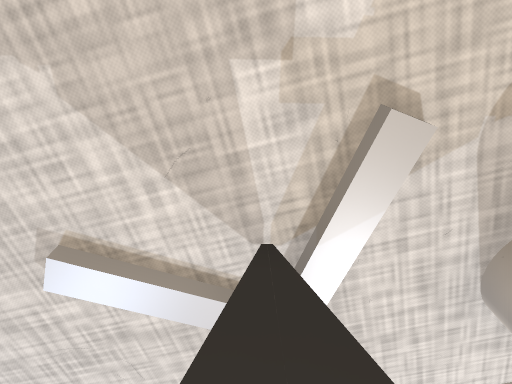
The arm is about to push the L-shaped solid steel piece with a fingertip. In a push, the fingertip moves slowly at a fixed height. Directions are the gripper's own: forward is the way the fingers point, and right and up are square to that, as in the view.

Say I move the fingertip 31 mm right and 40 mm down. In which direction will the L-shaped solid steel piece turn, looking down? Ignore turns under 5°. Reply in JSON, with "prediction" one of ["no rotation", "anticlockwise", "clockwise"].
{"prediction": "clockwise"}

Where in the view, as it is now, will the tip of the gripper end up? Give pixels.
[317, 310]

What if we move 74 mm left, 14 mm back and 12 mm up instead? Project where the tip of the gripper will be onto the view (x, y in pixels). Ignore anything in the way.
[104, 250]

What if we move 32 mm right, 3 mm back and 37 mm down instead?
[322, 309]

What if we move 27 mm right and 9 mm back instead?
[322, 264]
